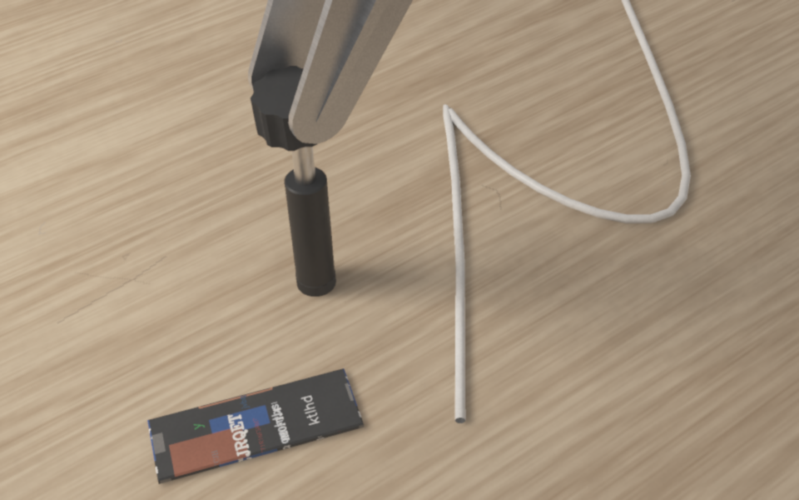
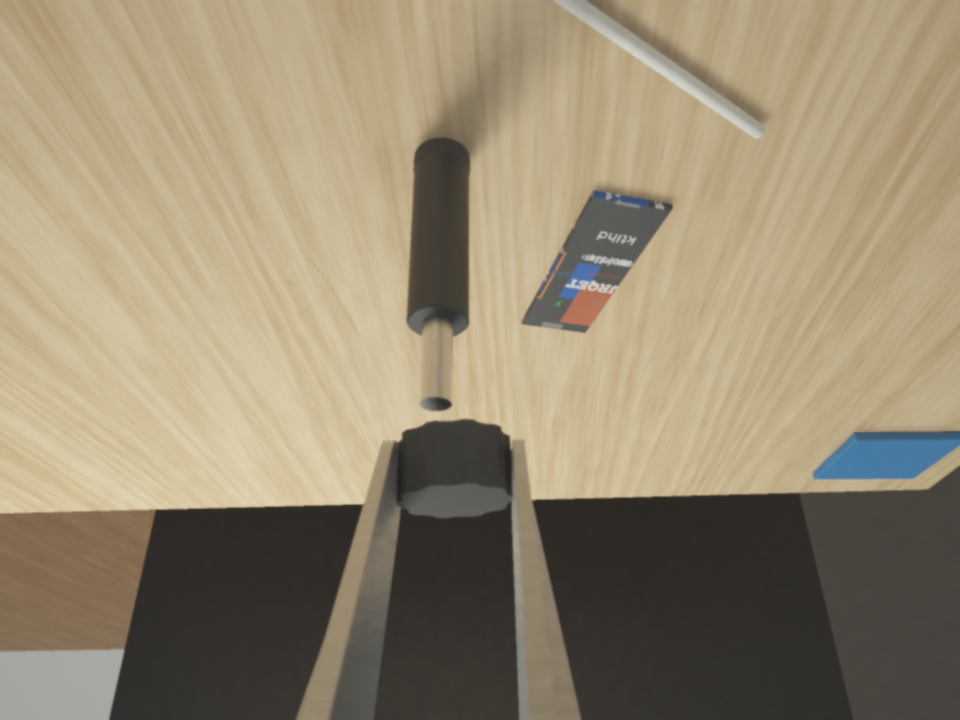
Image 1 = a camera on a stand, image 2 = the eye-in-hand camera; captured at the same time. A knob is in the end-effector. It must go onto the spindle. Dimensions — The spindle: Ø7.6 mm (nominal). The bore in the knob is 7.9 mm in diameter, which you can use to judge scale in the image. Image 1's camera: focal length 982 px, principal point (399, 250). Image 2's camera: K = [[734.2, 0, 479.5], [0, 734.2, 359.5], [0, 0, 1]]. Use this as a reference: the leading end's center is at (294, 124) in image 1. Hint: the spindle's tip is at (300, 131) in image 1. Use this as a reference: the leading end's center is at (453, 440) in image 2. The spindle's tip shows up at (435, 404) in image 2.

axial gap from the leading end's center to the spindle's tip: 0.0074 m
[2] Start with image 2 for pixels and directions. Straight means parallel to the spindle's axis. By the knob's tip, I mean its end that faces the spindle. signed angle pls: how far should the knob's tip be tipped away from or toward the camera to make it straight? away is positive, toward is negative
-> +3°
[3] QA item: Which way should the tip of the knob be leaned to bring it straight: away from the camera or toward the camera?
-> The tip should be leaned 3° away from the camera.
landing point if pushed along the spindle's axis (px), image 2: (454, 411)
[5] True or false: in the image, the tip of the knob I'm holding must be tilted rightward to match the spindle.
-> True
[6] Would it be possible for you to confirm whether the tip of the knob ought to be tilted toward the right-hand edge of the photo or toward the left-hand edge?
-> It ought to be tilted toward the right-hand edge.
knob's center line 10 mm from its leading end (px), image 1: (291, 101)
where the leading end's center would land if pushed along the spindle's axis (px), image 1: (296, 141)
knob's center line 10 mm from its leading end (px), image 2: (455, 482)
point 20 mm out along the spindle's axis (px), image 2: (433, 487)
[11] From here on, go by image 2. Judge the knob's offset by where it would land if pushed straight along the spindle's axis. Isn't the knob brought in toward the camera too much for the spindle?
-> No
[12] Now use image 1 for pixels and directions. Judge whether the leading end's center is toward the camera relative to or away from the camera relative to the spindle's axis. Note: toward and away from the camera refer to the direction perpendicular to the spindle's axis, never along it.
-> toward
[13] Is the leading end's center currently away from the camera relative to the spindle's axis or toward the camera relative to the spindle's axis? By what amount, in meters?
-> 0.0052 m toward
